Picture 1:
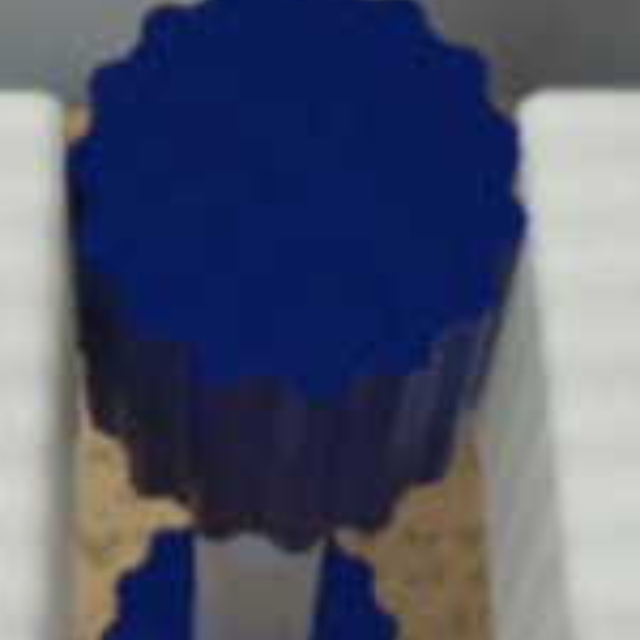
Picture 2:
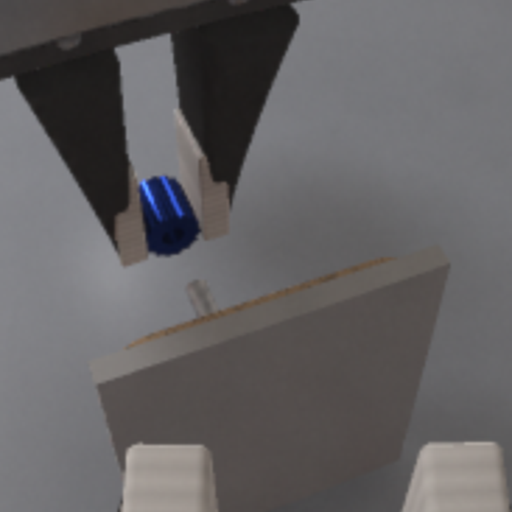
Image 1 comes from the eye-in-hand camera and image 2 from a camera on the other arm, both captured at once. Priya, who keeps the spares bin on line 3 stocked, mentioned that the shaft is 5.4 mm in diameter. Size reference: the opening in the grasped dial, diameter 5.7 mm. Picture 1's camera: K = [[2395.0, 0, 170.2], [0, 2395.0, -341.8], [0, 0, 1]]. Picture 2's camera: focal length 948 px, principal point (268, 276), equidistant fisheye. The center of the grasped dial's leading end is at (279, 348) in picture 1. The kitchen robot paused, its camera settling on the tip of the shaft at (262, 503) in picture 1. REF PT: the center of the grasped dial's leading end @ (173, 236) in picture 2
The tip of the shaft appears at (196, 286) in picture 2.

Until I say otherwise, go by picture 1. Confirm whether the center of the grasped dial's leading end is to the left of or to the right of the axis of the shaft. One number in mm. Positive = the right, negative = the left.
0.1

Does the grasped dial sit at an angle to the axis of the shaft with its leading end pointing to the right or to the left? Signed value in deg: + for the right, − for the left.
0

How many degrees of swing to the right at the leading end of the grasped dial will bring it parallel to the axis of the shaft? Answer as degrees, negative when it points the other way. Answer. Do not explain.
0

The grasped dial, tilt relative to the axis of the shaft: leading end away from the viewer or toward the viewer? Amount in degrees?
0 deg

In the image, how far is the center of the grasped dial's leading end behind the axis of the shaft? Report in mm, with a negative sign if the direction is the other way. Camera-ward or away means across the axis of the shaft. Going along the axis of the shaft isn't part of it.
0.0

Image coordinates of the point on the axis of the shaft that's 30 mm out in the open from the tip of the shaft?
(291, 181)

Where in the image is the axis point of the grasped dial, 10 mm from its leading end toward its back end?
(291, 229)

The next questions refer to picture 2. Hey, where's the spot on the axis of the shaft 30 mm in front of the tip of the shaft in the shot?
(155, 199)

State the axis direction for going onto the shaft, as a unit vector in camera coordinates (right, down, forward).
[0.39, 0.73, -0.56]

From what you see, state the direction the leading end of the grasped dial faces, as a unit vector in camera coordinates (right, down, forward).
[0.38, 0.73, -0.56]

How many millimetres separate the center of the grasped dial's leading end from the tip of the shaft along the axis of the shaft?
16.6 mm

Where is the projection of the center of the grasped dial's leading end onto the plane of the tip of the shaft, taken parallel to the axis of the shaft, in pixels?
(196, 286)

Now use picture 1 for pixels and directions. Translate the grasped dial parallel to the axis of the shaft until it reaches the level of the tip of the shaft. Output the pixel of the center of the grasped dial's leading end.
(265, 504)
